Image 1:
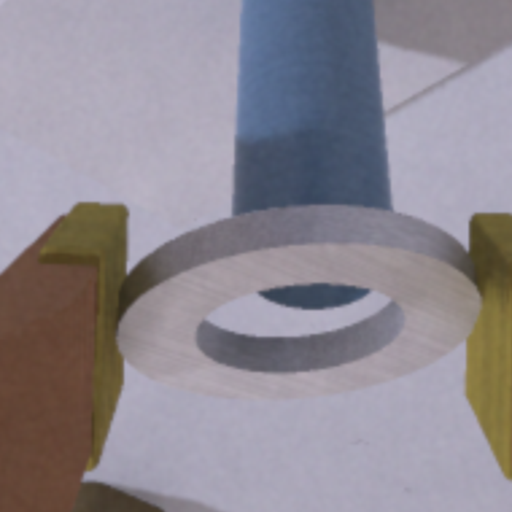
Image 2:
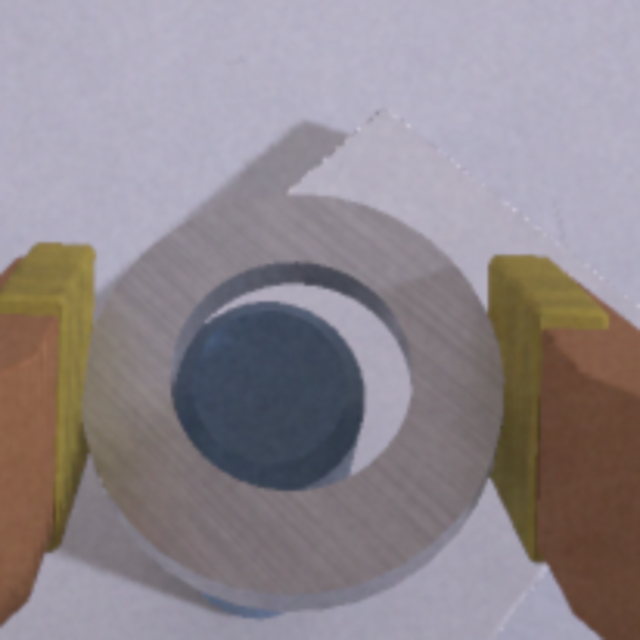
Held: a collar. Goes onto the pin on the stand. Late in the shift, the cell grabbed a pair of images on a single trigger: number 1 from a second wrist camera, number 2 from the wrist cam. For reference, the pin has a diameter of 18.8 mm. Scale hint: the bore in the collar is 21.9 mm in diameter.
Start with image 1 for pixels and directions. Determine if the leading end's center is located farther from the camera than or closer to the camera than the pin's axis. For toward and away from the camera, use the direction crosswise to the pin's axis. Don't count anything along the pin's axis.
Closer

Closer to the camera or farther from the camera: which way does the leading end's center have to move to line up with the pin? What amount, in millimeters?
2.0 mm farther

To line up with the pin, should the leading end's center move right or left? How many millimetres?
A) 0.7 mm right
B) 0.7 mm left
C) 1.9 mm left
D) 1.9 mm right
D

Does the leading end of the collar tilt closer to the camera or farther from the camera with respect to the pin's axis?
Closer
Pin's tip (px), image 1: (313, 275)
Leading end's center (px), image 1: (296, 294)
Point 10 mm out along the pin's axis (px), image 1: (315, 363)
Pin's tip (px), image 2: (269, 383)
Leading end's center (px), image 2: (292, 389)
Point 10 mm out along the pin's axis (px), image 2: (273, 338)
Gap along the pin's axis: 3.4 mm
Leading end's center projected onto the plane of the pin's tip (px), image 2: (290, 403)
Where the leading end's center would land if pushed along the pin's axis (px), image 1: (296, 265)
